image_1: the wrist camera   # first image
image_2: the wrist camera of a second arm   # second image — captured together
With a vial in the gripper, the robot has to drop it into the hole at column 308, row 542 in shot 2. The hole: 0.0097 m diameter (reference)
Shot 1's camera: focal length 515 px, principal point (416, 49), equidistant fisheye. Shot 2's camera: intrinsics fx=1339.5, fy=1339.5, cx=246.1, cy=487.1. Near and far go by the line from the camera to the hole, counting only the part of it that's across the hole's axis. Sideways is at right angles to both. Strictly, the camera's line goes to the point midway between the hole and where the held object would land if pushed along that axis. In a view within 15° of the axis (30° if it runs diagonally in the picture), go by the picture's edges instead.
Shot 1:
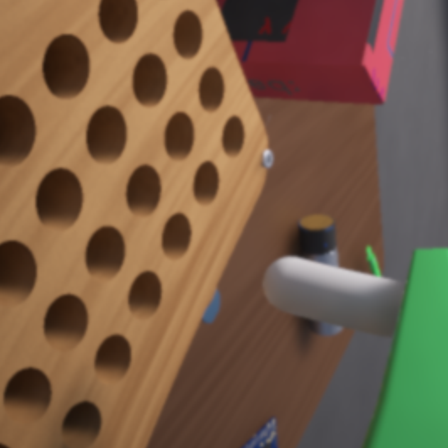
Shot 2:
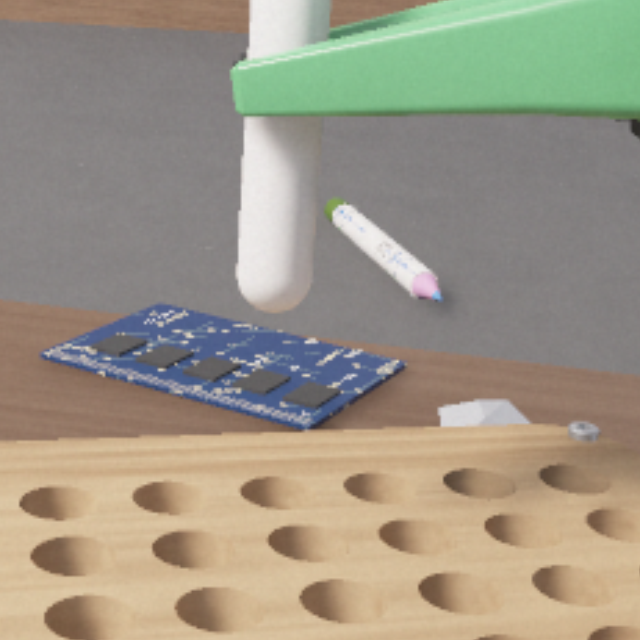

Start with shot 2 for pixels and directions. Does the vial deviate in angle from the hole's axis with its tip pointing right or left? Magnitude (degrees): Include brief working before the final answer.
Tip at (272, 311)
30 mm back along its center line: (289, 28)
If it were straight, that would be at (294, 29)
The difference has a component of 5.9 px left
At about 9.64 px/mm, that's 5.9 / 9.64 = 0.6 mm
Its rear end leans asin(0.6 / 30) = 1° that way, so its tip points right
Answer: Right, 1°
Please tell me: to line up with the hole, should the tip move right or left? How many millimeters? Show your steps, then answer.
Tip at (272, 311), hole at (308, 542)
Gap along the axis ≈ 27.3 mm
Pushed straight in, it lands at (255, 529)
Its miss has a component of 53.6 px left
Scale that way ≈ 8.38 px/mm
Offset = 53.6 / 8.38 = 6.4 mm
Answer: Right, 6.4 mm
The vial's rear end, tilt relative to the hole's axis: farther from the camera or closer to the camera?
Farther
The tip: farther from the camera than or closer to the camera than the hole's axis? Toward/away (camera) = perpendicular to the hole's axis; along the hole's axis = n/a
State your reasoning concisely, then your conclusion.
Shot 2: tip at (272, 311), hole at (308, 542)
Shot 1: tip at (266, 277), hole at (106, 253)
Let g be the gap along the axis, d the offset away from shot 2's camera, and s the offset to the right in shot 2
s ≈ -6.4 mm
In shot 2 it looks 25.3 mm out along the axis: 0.89 g + 0.45 d + 0.01 s = 25.3
In shot 1 it looks -3.4 mm across the axis (down is positive): 0.63 d + 0.77 s = -3.4
Solving: g = 27.3 mm, d = 2.4 mm
Answer: Farther
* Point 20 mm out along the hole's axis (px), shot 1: (200, 283)
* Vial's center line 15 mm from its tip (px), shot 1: (362, 302)
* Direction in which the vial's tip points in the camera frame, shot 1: [-0.98, -0.13, 0.16]
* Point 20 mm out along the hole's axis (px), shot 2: (323, 384)
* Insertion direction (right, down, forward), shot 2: [-0.07, 0.91, 0.42]
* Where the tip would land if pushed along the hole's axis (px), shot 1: (132, 243)
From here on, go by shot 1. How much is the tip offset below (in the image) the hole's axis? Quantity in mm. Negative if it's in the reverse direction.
-3.3
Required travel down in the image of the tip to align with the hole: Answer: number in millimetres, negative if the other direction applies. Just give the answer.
3.3
